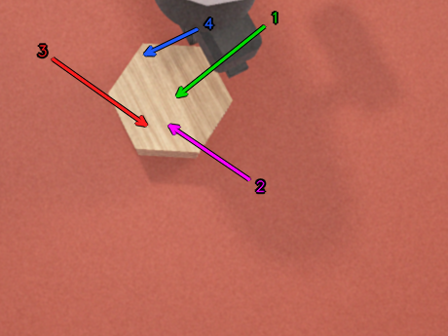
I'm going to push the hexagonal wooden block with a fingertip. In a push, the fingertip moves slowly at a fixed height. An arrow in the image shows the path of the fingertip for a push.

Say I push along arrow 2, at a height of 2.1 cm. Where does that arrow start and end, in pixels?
From (248, 179) to (170, 125)

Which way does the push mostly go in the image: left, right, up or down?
left

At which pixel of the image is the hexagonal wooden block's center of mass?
(170, 102)

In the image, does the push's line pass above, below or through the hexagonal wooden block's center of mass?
Below it

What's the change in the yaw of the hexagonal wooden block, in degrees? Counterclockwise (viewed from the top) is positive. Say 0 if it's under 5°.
-27
